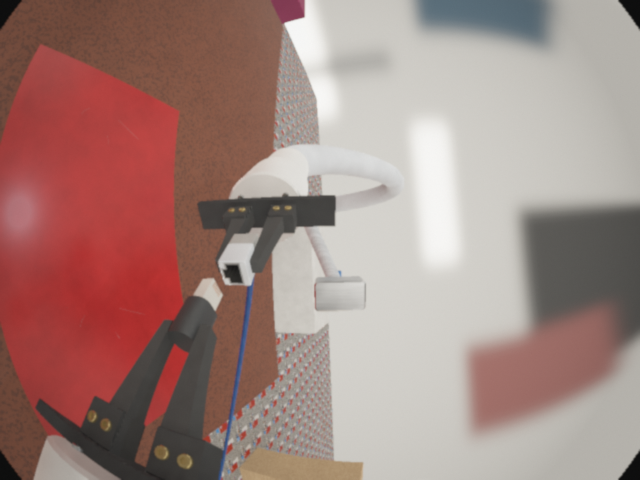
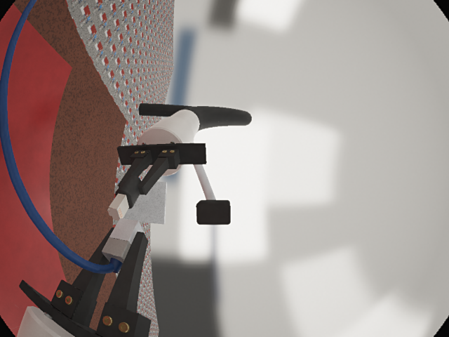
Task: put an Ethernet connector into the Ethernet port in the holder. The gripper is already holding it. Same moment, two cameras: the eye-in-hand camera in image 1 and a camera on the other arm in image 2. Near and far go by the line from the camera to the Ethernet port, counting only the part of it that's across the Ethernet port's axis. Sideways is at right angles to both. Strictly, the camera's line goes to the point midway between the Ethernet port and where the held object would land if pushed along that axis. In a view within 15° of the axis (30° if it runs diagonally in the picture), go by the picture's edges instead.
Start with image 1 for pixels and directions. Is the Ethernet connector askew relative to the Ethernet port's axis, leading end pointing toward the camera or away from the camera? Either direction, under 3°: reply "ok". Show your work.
If it were straight, the Ethernet connector would be seen about 49° from end-on
It's seen about 50° from end-on
Its back end leans 50 - 49 = 1° away from the camera, so its leading end points toward the camera
Answer: ok

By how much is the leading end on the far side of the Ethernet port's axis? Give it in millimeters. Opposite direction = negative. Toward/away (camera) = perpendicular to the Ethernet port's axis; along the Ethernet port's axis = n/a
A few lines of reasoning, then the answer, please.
Image 1: leading end at (213, 286), Ethernet port at (234, 273)
Image 2: leading end at (114, 214), Ethernet port at (133, 227)
Let g be the gap along the axis, d the offset away from image 1's camera, and s the offset to the right in image 1
s ≈ -6.9 mm
In image 1 it looks 11.0 mm out along the axis: 0.69 g + 0.72 d + 0.03 s = 11.0
In image 2 it looks -14.6 mm across the axis (right is positive): -0.95 d + 0.32 s = -14.6
Solving: g = 2.6 mm, d = 13.0 mm
Answer: 13.0

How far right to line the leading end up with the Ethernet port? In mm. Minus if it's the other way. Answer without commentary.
6.9

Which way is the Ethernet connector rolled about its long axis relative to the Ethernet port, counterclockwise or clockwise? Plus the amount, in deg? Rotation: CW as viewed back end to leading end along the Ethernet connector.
9° counterclockwise

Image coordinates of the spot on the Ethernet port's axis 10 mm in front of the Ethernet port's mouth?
(228, 287)

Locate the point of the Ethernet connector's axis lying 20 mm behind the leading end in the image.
(197, 315)

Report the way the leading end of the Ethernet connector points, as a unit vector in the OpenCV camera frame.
[0.04, -0.52, 0.86]

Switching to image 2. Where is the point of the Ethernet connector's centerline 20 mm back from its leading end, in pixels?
(126, 196)

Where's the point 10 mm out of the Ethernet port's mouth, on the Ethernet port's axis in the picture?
(138, 216)

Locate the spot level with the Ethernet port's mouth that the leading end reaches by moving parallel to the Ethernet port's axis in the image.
(113, 217)

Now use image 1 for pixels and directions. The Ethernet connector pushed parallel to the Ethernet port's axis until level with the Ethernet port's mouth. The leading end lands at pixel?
(214, 283)

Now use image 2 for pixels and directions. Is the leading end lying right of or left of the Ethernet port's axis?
left

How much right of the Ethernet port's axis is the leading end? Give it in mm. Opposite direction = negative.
-14.4
